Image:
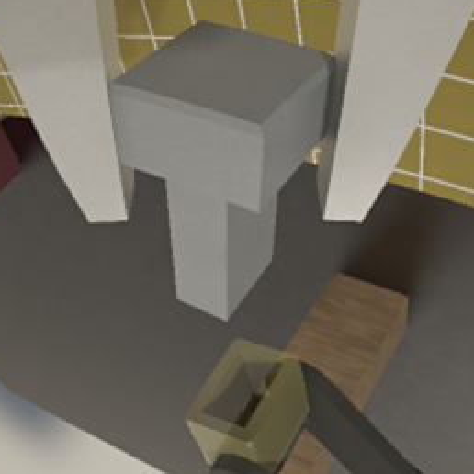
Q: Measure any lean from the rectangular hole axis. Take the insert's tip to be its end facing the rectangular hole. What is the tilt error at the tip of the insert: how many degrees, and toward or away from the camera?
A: 8° away from the camera
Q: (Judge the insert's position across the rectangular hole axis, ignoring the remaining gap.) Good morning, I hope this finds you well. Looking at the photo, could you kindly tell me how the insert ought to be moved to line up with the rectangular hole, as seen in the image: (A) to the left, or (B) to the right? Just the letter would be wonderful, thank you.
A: A
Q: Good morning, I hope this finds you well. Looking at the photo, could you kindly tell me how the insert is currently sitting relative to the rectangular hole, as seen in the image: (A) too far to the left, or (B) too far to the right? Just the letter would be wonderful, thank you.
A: B
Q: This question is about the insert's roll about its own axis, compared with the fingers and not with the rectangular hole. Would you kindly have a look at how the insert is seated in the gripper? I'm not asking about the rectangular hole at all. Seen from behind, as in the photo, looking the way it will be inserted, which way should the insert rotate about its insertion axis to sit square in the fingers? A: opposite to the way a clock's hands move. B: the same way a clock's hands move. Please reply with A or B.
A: A
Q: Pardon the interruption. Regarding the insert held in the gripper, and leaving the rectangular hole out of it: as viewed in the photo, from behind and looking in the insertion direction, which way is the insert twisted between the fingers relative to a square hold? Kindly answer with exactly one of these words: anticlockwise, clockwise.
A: clockwise
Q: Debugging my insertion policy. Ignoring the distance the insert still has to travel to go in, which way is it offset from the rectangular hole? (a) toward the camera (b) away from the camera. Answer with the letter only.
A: b
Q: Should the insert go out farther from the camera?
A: No
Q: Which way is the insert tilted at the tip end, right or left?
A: Left
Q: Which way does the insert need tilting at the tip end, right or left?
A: Right
